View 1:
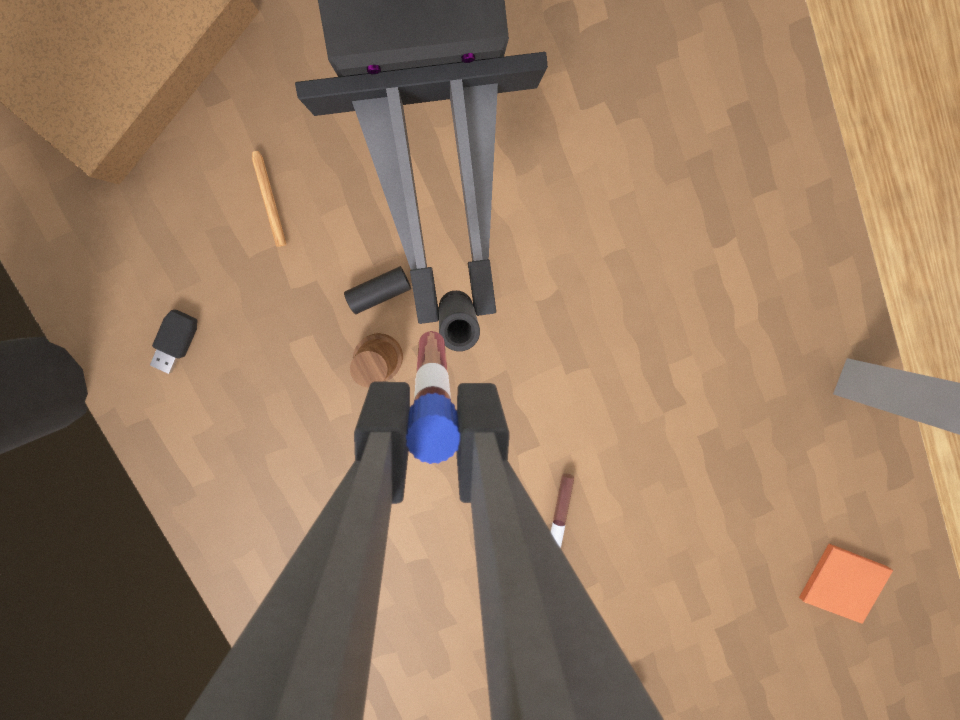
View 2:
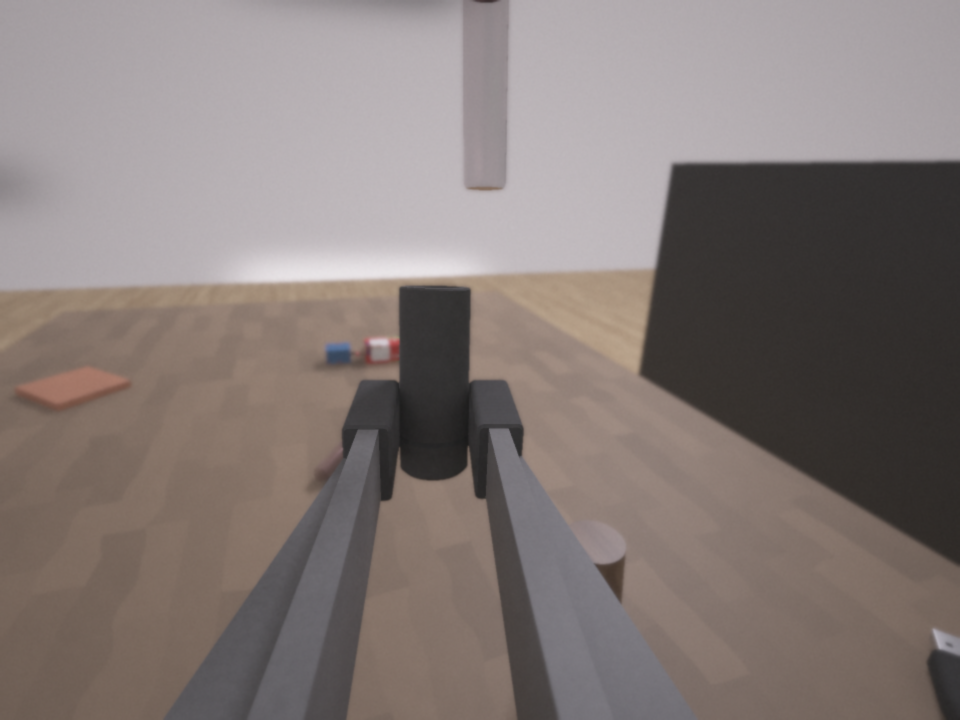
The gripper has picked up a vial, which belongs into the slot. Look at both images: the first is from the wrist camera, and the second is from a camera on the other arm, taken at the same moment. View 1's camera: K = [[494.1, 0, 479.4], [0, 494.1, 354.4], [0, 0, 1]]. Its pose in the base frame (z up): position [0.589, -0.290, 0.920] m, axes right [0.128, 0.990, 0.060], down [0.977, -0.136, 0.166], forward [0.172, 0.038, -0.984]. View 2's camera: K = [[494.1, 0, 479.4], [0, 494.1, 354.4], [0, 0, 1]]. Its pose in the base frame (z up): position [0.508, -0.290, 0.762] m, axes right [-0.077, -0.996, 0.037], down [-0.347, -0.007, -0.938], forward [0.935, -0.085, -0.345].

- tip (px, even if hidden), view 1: (431, 342)
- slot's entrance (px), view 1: (459, 332)
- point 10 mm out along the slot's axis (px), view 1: (460, 340)
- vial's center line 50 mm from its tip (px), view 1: (432, 401)
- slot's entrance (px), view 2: (435, 286)
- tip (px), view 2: (484, 188)
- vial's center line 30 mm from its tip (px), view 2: (485, 17)
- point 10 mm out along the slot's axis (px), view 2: (435, 237)
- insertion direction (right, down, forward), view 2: [-0.02, 0.98, 0.19]
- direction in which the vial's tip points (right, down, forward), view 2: [-0.01, 0.98, 0.22]
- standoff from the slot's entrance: 19.5 mm
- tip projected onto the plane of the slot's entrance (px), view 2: (482, 288)
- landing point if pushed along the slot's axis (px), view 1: (432, 326)
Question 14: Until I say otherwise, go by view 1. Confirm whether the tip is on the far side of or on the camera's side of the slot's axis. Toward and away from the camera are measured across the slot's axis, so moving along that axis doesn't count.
camera's side
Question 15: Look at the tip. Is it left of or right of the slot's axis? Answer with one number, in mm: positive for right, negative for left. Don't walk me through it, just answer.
-9.9
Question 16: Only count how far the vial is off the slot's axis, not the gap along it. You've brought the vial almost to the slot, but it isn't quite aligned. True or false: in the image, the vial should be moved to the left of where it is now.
False
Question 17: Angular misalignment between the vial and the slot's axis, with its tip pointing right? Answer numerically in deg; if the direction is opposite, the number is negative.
-1
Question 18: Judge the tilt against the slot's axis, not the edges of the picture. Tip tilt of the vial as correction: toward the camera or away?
As correction, the tip should be tilted 2° toward the camera.
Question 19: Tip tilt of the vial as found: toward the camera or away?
As found, the tip is tilted 2° away from the camera.
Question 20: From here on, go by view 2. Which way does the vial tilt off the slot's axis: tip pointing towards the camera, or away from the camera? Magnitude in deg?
away, 2 degrees
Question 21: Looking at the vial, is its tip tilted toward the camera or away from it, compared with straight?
away
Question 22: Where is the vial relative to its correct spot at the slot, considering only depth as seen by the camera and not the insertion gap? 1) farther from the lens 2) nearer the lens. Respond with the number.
2
